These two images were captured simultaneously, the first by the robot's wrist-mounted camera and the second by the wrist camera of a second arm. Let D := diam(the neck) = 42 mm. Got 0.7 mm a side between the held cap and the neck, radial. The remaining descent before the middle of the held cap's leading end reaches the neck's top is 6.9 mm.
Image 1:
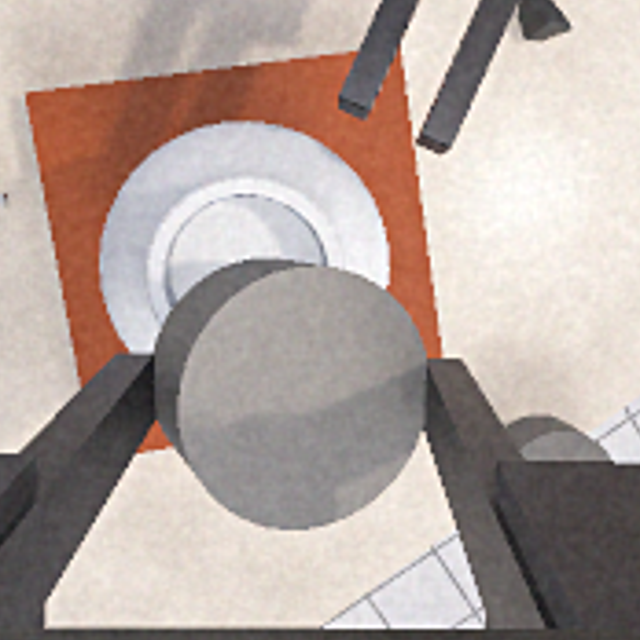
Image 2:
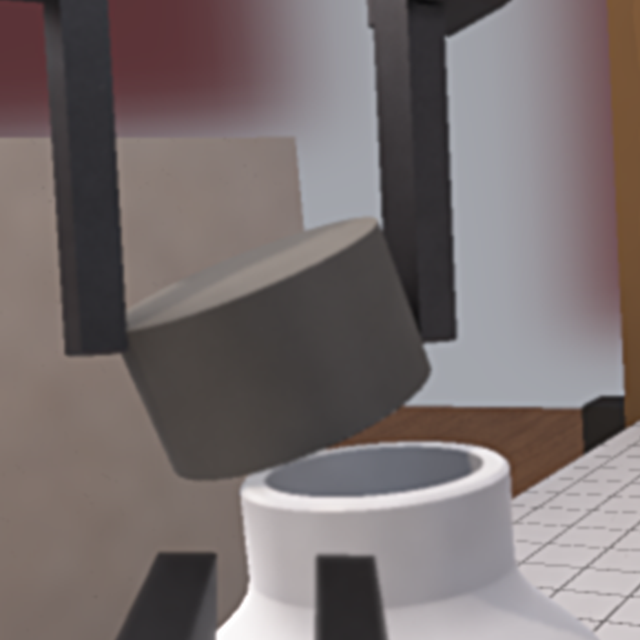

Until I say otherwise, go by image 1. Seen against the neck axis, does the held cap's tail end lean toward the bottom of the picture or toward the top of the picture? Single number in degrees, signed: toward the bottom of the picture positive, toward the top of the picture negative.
1
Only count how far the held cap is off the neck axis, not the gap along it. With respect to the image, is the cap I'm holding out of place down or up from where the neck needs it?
down
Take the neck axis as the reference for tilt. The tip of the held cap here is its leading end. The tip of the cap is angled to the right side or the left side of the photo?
It is angled to the left side.
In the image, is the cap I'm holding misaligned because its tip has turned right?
No
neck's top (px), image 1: [247, 276]
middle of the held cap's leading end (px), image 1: [265, 371]
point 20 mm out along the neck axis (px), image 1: [247, 284]
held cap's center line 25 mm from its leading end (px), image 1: [311, 398]
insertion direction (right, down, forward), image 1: [-0.13, -0.09, 0.99]
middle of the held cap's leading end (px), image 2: [301, 415]
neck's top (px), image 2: [373, 469]
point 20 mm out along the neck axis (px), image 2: [362, 342]
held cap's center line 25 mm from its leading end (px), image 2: [245, 277]
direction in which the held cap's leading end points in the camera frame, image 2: [0.35, 0.88, 0.30]
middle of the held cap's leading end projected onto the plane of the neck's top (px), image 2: [305, 455]
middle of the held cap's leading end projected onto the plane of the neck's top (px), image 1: [264, 365]
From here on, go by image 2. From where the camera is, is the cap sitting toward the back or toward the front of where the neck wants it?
back
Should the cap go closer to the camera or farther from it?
Closer
